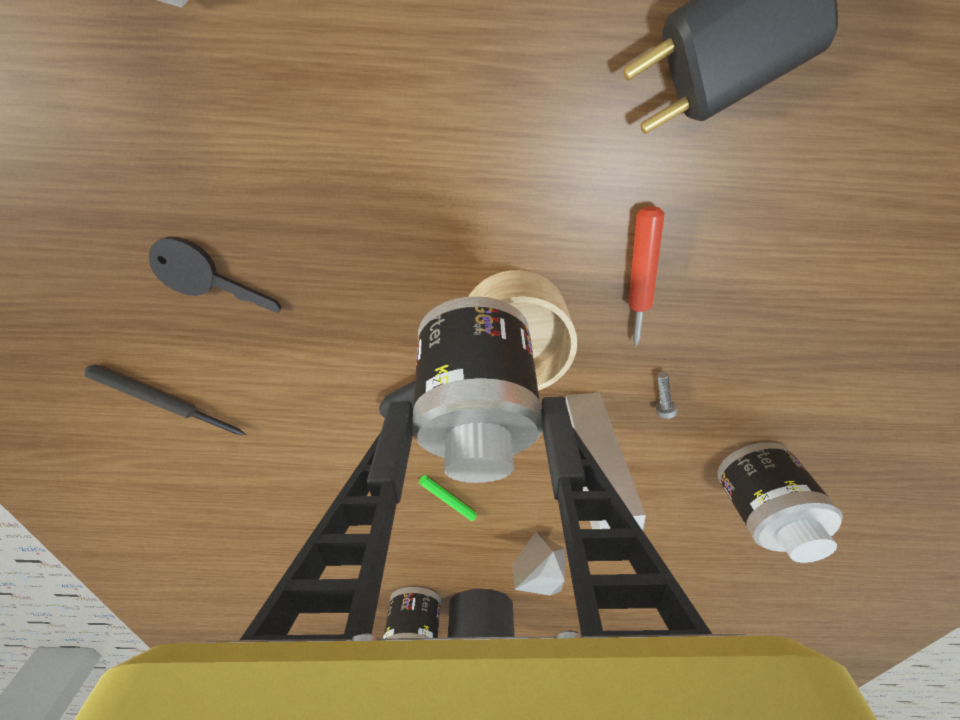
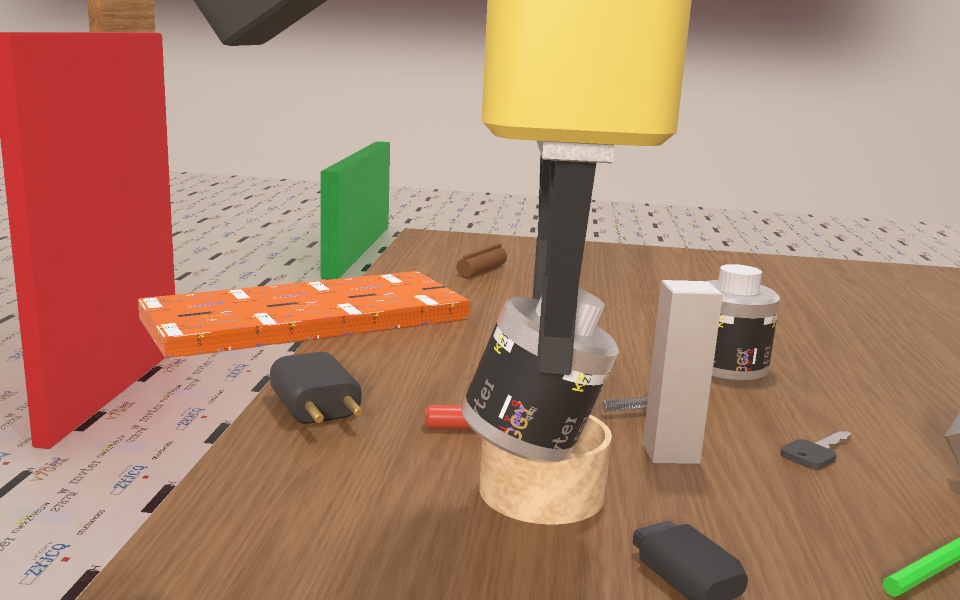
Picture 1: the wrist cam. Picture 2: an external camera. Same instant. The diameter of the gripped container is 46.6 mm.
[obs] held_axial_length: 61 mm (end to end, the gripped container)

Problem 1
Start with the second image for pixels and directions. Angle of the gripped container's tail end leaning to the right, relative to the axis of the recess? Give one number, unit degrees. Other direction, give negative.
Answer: +19
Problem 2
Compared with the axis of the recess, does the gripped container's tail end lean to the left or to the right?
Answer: Right
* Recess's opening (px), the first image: [518, 349]
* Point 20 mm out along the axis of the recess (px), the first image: [521, 375]
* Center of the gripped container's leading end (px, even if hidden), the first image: [474, 332]
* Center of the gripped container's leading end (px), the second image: [514, 432]
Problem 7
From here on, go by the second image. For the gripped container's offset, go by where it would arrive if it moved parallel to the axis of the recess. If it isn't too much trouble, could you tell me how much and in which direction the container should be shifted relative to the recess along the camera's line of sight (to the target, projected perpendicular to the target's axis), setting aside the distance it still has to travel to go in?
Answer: 20.3 mm away from the camera
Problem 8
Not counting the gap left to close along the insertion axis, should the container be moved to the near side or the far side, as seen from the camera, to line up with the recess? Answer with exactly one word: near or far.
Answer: far
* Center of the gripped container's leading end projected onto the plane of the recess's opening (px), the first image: [474, 323]
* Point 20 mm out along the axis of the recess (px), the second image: [550, 384]
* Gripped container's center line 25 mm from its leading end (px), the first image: [475, 381]
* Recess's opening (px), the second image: [546, 429]
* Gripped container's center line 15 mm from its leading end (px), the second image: [529, 399]
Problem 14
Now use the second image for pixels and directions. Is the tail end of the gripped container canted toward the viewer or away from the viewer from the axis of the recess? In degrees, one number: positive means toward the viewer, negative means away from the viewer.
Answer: -3
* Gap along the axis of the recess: 7.1 mm
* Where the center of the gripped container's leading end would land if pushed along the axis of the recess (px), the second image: [513, 449]
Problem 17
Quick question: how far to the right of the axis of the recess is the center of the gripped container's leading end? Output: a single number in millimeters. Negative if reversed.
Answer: -12.8
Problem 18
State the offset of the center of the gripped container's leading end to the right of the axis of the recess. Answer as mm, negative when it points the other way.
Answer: -12.8
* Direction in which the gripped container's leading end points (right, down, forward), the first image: [-0.04, -0.81, 0.59]
